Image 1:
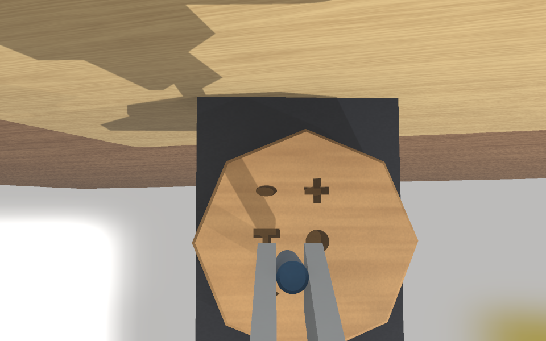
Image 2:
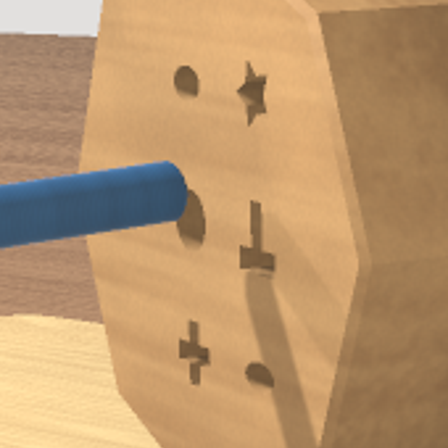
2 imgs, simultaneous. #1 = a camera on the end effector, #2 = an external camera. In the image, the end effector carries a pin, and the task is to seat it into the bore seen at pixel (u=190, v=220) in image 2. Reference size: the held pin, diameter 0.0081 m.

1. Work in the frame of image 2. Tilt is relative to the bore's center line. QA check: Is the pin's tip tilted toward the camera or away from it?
The tip is tilted 3.7° away from the camera.
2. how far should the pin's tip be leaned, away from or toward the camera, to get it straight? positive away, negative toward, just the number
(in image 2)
-3.7°
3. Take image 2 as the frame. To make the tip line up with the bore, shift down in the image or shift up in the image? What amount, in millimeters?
4.3 mm down
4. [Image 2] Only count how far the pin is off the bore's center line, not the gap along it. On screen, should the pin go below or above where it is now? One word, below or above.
below
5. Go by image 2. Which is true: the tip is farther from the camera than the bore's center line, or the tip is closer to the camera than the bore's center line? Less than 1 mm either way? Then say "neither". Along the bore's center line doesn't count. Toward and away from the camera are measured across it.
Closer
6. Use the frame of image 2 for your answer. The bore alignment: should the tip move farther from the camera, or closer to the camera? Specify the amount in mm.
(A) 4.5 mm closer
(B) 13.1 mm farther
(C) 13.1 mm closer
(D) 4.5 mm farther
B
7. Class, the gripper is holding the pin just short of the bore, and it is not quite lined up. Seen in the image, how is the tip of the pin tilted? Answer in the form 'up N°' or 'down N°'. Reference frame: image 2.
up 2.5°
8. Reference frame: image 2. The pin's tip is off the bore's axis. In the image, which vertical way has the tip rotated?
Up
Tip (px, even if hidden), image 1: [287, 261]
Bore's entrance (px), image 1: [317, 241]
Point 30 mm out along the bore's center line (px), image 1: [331, 247]
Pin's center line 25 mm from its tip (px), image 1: [289, 267]
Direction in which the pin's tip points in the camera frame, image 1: [0.00, 0.10, 0.99]
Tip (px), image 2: [175, 190]
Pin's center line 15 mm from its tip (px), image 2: [78, 205]
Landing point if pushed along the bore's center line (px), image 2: [230, 184]
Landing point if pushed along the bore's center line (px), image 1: [285, 259]
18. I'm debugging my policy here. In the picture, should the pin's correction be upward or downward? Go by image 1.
Upward
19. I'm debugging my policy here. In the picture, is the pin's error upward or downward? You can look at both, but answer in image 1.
Downward
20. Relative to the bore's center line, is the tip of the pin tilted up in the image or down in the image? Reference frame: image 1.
Down
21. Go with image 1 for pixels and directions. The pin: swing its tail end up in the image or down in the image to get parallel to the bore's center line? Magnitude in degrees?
1.8 degrees down
